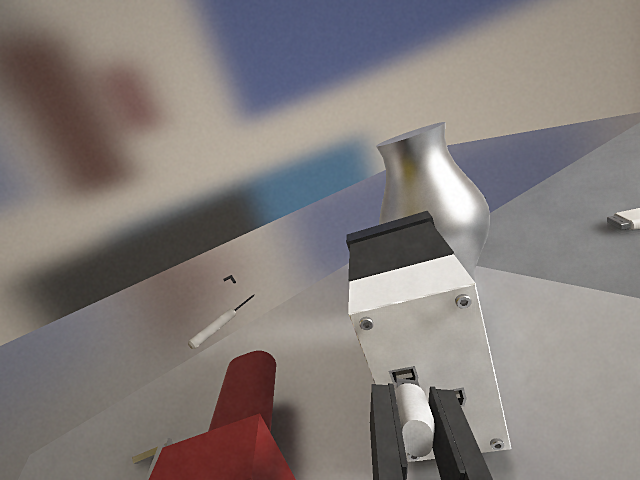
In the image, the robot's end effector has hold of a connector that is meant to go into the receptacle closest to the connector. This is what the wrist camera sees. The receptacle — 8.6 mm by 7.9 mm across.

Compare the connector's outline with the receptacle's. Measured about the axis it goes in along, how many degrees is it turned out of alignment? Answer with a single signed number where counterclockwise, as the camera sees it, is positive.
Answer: -19 degrees
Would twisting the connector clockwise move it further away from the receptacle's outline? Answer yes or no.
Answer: Yes
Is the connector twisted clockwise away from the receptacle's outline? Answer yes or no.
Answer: Yes
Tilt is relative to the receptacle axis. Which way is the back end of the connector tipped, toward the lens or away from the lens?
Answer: Toward the lens
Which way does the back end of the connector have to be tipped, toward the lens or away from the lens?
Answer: Away from the lens
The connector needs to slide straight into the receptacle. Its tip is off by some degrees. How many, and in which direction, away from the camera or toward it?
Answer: 25 degrees, away from the camera.
